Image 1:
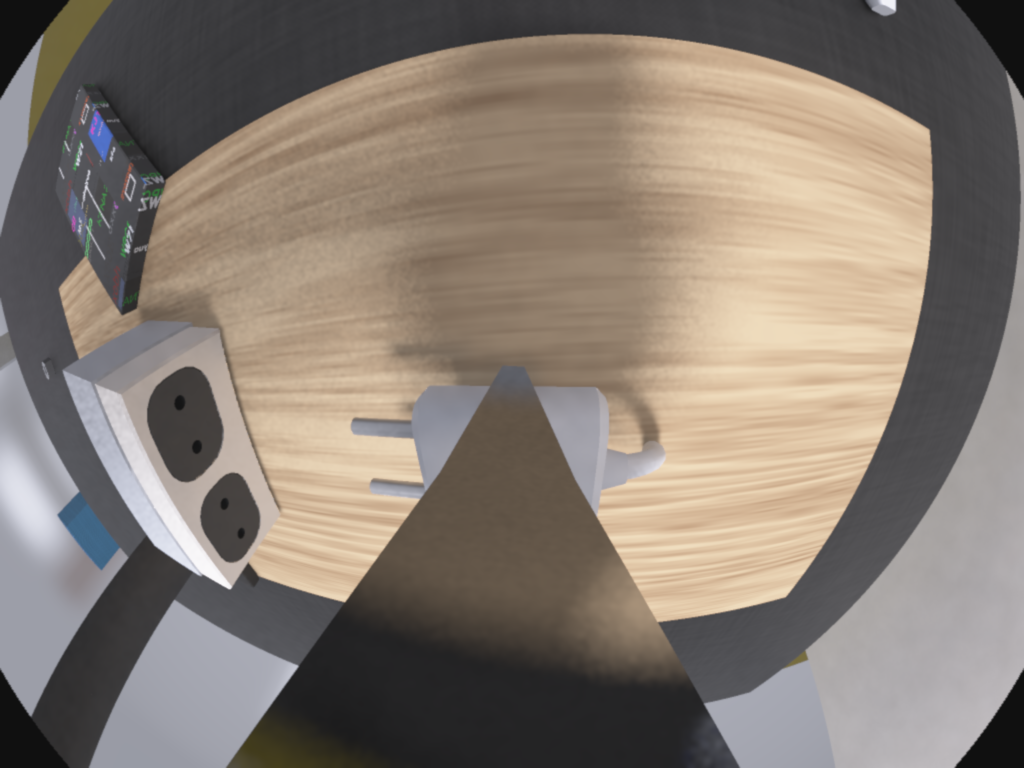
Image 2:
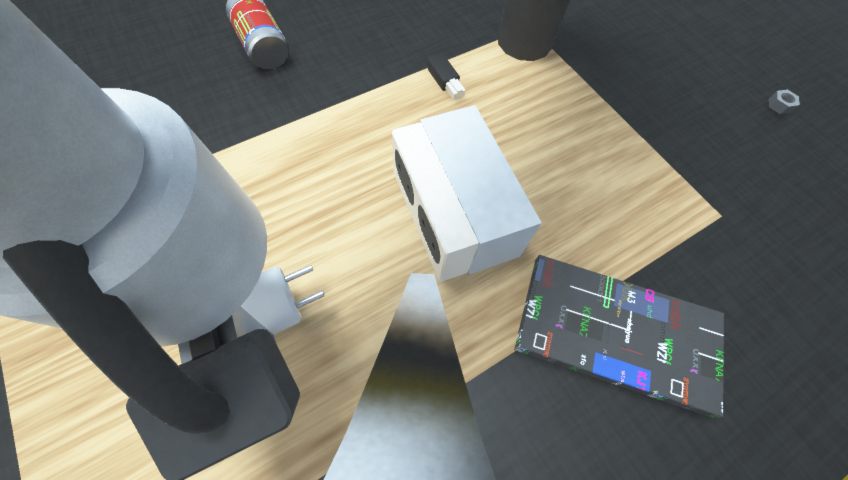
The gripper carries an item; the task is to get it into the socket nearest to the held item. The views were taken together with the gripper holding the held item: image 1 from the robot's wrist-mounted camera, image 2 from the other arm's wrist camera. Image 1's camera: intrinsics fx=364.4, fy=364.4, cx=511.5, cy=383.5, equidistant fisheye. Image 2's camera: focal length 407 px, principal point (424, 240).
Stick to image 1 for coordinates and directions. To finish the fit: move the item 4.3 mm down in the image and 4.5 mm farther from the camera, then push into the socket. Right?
Not yet. Swing the item's rear end 5° down in the image and 5° farther from the camera, pivoting on its tip. Then make that move, and push it straight in.

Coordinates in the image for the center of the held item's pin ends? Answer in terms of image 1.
(363, 457)

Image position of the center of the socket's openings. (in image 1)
(188, 425)

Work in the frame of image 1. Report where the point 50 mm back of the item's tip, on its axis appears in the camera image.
(564, 468)

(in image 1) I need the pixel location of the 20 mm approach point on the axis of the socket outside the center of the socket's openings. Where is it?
(220, 436)

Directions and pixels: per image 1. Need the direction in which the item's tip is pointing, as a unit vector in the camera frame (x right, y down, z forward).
[-0.99, -0.01, 0.10]

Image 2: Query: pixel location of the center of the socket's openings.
(428, 234)

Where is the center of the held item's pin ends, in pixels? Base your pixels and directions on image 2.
(318, 279)

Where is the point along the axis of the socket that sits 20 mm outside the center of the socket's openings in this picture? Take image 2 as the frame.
(400, 243)

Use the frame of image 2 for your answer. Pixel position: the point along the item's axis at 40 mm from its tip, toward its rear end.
(256, 307)

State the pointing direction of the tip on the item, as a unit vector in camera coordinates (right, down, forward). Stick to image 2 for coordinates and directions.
[0.88, -0.41, 0.23]

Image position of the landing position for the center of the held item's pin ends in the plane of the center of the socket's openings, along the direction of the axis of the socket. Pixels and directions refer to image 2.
(431, 242)

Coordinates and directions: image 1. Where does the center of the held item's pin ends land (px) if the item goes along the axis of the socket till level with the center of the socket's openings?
(182, 411)
